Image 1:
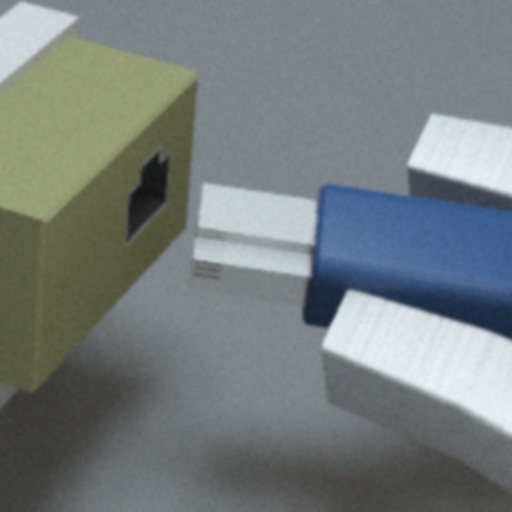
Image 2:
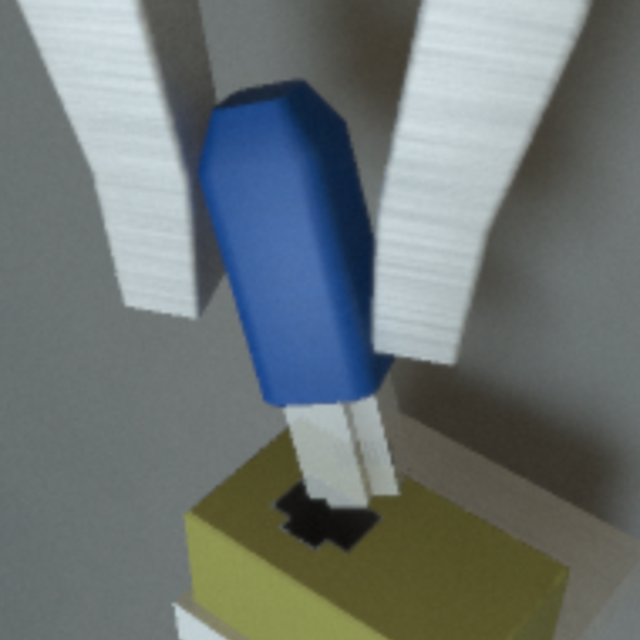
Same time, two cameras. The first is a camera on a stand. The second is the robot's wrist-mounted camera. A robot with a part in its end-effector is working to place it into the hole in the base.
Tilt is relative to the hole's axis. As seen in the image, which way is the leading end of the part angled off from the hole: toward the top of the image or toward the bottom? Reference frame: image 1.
bottom

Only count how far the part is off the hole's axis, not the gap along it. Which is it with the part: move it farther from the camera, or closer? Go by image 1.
Move it farther from the camera, 4.5 mm.

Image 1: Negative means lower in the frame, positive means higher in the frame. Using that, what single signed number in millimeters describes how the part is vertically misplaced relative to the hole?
-2.9 mm

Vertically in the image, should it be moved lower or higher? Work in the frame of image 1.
Higher

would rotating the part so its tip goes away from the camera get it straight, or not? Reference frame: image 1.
yes
